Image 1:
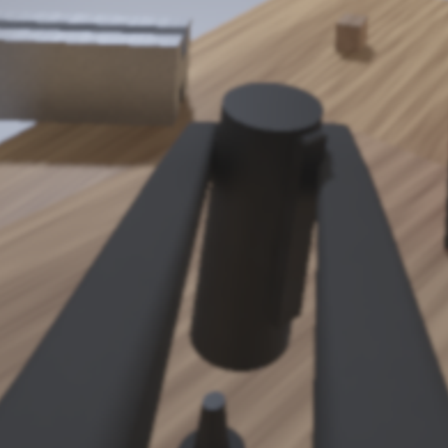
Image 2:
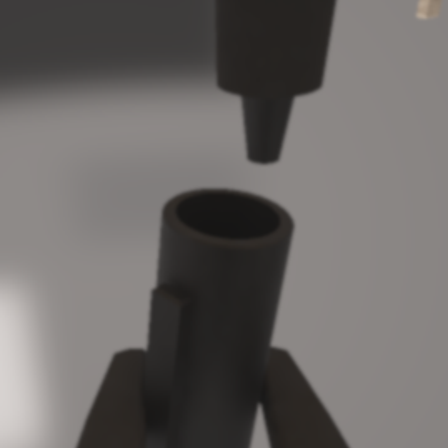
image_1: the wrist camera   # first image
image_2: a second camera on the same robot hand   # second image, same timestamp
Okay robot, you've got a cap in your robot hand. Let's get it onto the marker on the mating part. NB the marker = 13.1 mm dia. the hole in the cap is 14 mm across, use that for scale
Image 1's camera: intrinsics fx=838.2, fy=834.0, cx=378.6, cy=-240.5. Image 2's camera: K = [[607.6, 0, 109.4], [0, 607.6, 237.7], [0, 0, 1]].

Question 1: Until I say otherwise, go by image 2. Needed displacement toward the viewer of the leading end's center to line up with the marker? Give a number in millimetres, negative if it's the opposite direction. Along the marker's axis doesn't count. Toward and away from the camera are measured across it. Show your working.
Image 2: leading end at x=227, y=214, marker at x=263, y=158
Image 1: leading end at x=240, y=334, marker at x=213, y=400
Let g be the gap along the axis, d the offset away from image 2's camera, and s the offset to the right in image 2
s ≈ -4.1 mm
In image 2 it looks 7.6 mm out along the axis: 0.92 g - 0.38 d - 0.01 s = 7.6
In image 1 it looks 8.9 mm out along the axis: 0.78 g + 0.63 d - 0.04 s = 8.9
Solving: g = 9.2 mm, d = 2.4 mm
Final answer: 2.4
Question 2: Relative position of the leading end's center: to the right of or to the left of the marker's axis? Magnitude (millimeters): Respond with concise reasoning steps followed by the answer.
Leading end at x=227, y=214, marker at x=263, y=158
Gap along the axis ≈ 9.2 mm
Pushed straight on, it lands at x=230, y=149
Its miss has a component of 33.5 px to the left
Scale that way ≈ 8.26 px/mm
Offset = 33.5 / 8.26 = 4.1 mm
Final answer: left, 4.1 mm
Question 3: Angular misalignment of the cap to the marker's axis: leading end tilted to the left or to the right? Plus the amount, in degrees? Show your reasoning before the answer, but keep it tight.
Leading end at x=227, y=214
30 mm back along its center line: x=204, y=383
If it were straight, that would be at x=220, y=381
The difference has a component of 16.0 px to the left
At about 6.42 px/mm, that's 16.0 / 6.42 = 2.5 mm
Its back end leans asin(2.5 / 30) = 5° that way, so its leading end points to the right
Final answer: right, 5°
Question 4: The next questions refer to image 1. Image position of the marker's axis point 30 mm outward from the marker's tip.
x=223, y=227
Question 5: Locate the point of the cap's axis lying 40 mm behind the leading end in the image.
x=272, y=111
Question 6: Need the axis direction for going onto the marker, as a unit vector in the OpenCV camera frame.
[-0.06, 1.00, 0.02]
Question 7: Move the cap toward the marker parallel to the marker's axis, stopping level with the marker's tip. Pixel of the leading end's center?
x=237, y=386
